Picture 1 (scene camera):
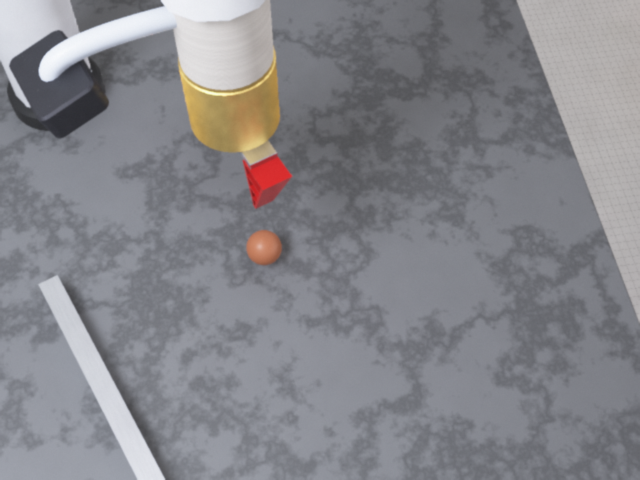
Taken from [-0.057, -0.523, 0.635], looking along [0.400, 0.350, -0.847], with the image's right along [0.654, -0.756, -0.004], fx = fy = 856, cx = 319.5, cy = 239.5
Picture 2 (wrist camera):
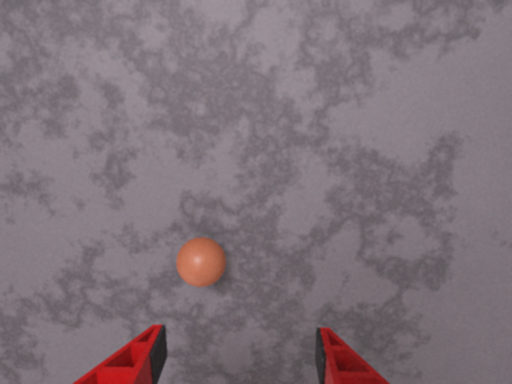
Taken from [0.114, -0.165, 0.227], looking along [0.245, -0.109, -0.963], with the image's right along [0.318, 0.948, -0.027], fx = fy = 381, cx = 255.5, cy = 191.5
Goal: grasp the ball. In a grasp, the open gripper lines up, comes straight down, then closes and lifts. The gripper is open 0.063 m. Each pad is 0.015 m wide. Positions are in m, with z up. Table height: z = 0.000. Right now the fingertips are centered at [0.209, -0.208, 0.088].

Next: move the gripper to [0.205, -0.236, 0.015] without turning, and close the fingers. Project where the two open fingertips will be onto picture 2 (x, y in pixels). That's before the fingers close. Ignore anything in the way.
[153, 269] and [255, 271]

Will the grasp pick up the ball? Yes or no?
Yes

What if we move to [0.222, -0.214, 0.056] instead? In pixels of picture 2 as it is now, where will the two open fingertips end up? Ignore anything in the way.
[181, 324] and [303, 327]

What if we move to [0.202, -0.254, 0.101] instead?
[45, 375] and [201, 378]

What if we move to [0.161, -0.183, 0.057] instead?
[195, 198] and [330, 199]
